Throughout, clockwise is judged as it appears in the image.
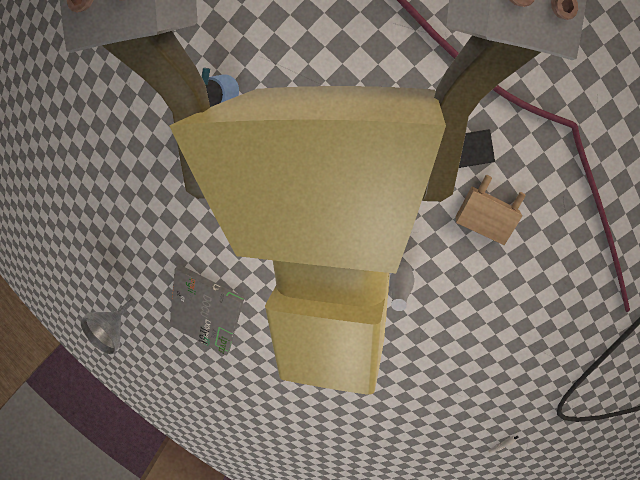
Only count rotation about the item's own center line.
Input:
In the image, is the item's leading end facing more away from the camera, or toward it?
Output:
away

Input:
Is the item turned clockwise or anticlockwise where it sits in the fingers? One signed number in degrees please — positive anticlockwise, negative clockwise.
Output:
-14
